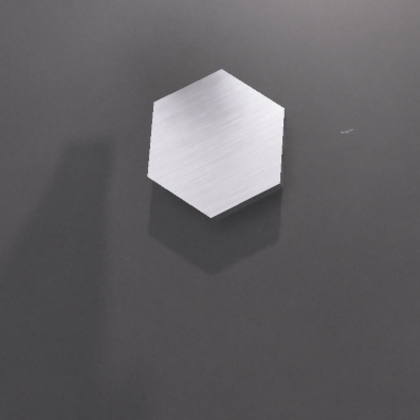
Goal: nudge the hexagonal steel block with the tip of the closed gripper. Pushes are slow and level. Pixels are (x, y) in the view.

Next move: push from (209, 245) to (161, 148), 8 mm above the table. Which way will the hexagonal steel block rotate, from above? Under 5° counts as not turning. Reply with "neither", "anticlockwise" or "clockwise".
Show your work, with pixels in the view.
In the view, it goes mostly up.
The center of mass is at (219, 146).
The push's line passes left of the center of mass.
Pushing up, left of the center of mass, turns it clockwise.
Answer: clockwise
